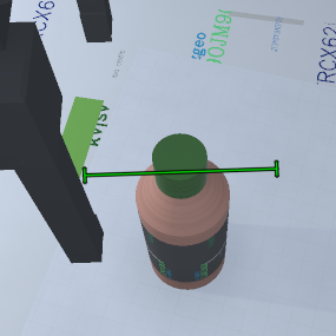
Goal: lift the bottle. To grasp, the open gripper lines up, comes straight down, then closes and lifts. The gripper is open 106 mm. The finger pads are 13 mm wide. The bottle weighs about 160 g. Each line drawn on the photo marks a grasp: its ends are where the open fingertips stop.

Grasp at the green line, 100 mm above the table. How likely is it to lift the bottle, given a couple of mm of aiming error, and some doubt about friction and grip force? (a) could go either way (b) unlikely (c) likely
c
